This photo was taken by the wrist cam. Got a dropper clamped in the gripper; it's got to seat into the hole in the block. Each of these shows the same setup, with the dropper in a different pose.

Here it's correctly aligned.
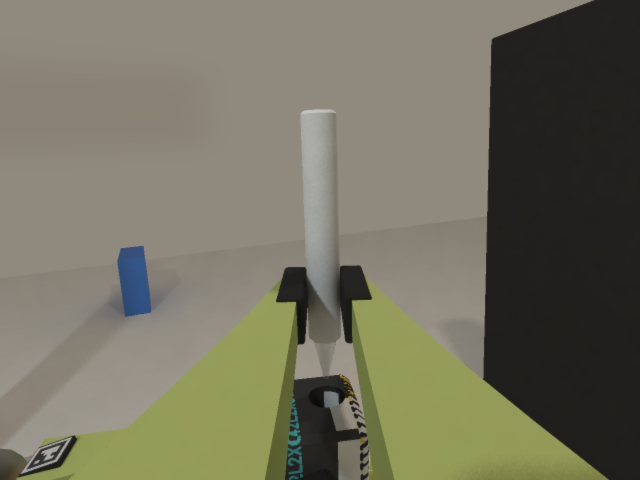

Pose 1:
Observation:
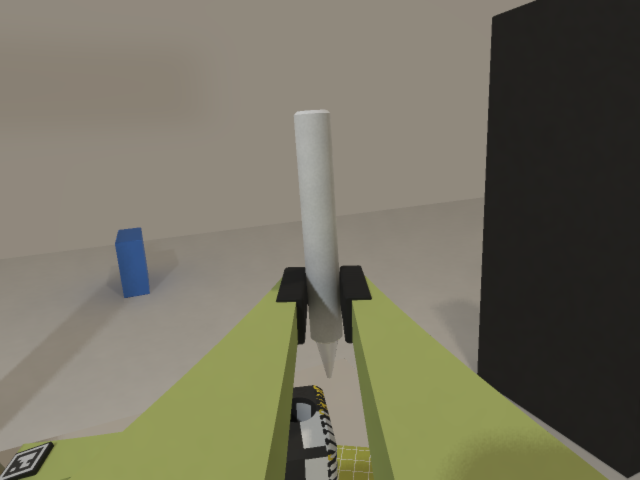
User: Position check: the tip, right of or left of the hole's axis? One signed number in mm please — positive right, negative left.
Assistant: +12

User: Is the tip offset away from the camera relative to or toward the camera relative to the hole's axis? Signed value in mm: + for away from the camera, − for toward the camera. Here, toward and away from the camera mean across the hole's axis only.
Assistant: +2

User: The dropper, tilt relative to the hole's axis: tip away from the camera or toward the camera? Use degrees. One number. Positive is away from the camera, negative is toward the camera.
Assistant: -2

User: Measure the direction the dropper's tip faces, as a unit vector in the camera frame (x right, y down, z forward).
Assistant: [0.06, 0.97, 0.24]

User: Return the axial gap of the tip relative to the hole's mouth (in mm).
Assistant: 11 mm

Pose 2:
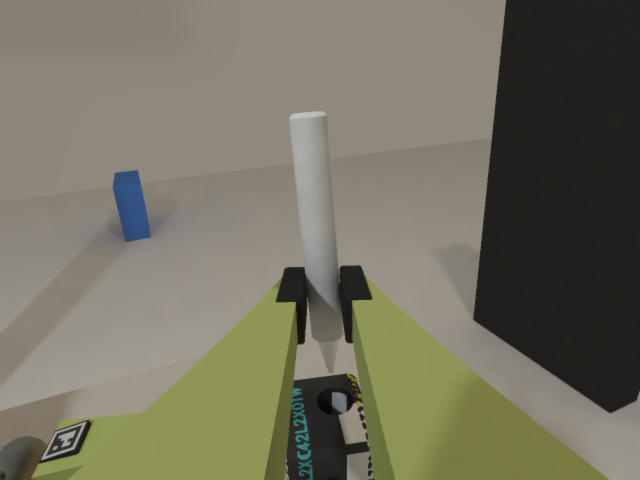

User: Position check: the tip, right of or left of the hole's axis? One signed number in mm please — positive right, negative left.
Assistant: -1

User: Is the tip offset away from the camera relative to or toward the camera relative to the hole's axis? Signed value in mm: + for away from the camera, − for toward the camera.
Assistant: +5

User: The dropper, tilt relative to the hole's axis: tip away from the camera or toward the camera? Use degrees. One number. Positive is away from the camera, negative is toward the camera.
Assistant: -4

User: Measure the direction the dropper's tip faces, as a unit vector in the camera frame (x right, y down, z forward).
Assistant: [0.08, 0.94, 0.34]

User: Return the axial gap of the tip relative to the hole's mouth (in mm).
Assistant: 10 mm

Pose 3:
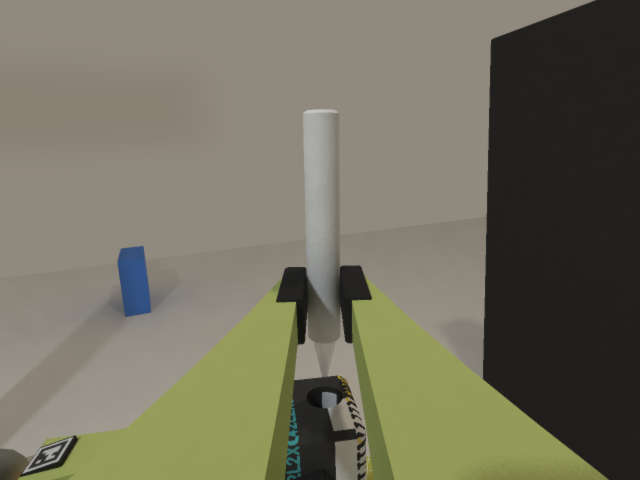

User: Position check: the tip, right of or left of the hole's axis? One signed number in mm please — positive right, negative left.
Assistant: 0

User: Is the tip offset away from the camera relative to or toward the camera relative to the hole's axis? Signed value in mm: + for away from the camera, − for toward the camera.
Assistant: -2

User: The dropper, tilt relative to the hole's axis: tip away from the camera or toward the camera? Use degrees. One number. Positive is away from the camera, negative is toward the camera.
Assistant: 0

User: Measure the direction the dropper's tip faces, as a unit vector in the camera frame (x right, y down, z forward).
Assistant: [0.02, 0.97, 0.23]

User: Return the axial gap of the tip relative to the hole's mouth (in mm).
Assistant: 9 mm
